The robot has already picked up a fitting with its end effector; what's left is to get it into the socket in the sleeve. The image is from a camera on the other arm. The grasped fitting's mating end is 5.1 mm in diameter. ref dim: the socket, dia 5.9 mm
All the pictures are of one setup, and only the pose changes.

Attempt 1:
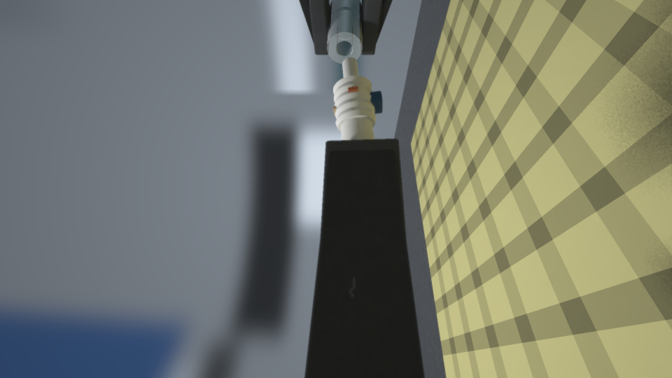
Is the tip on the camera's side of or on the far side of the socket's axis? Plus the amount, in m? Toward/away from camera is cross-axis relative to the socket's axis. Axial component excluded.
camera's side, 0.0014 m

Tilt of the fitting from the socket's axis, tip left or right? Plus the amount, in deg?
left, 6°

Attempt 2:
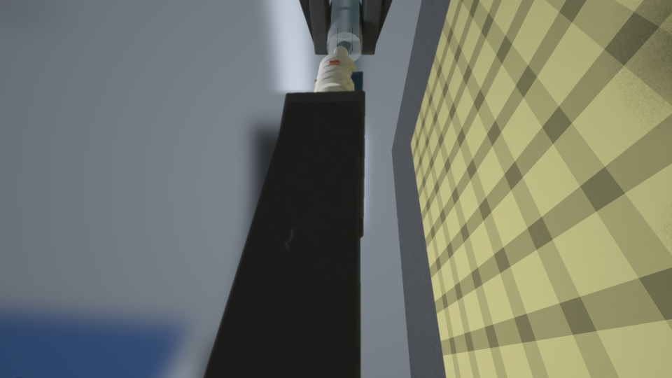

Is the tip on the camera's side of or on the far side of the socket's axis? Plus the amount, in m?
far side, 0.0001 m

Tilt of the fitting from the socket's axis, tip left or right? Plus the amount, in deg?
right, 4°

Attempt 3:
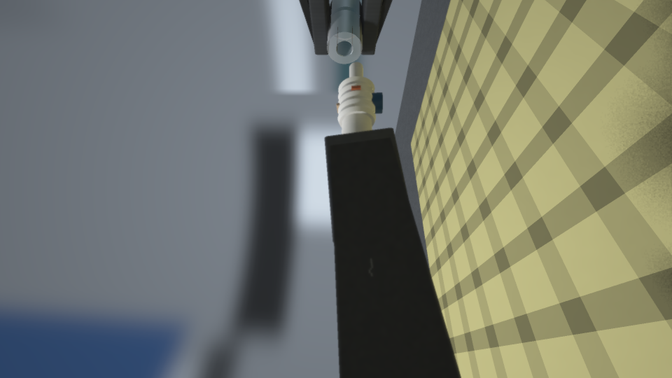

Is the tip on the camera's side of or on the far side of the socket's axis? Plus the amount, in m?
far side, 0.0043 m

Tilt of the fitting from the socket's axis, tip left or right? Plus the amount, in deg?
left, 1°

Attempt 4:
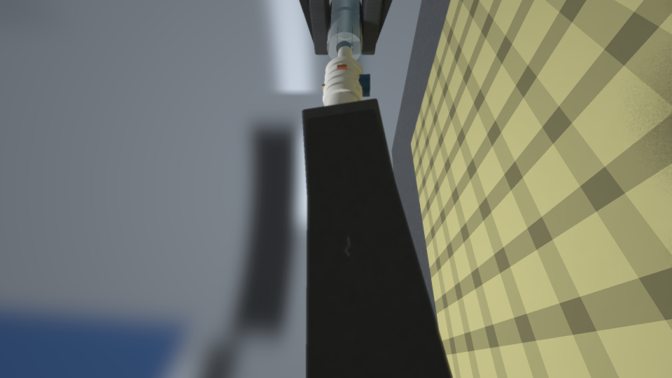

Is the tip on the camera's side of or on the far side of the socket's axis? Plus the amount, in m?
0.0000 m

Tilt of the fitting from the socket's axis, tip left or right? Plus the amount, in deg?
right, 1°

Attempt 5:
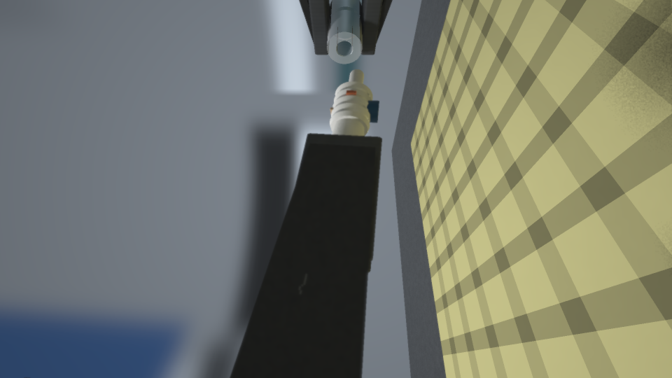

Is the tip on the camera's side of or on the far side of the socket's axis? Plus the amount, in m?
far side, 0.0031 m

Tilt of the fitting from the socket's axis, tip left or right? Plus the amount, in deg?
right, 6°

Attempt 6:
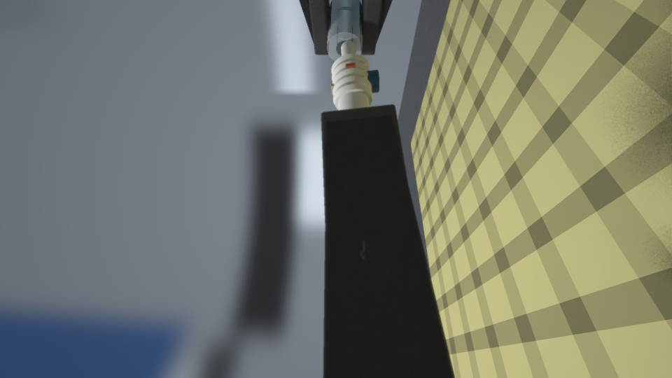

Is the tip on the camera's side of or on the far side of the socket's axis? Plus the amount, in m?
camera's side, 0.0016 m

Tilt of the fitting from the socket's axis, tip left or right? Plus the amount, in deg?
left, 5°

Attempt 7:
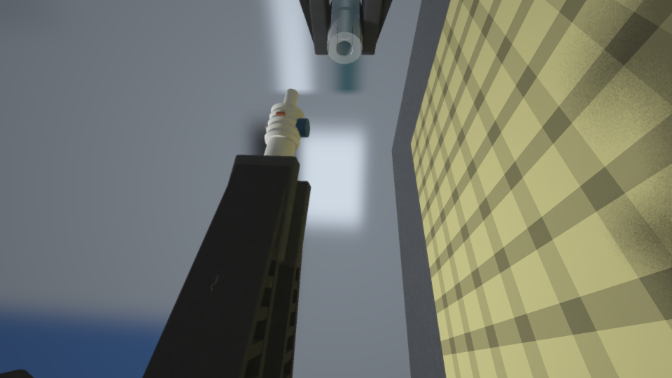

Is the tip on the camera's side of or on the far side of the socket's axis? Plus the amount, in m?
far side, 0.0165 m

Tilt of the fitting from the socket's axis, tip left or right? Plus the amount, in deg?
right, 3°

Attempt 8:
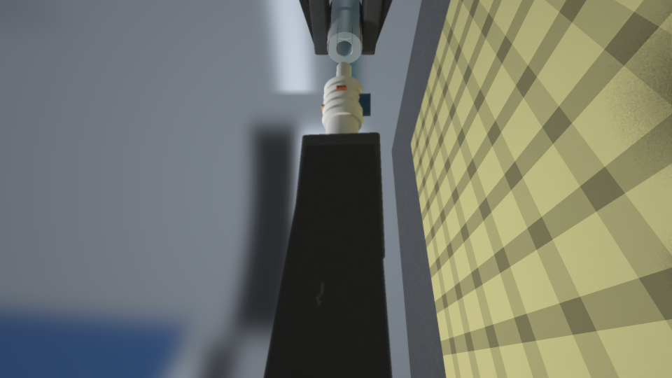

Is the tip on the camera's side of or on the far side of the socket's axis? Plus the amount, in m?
0.0000 m

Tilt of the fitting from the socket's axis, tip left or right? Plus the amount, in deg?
0°
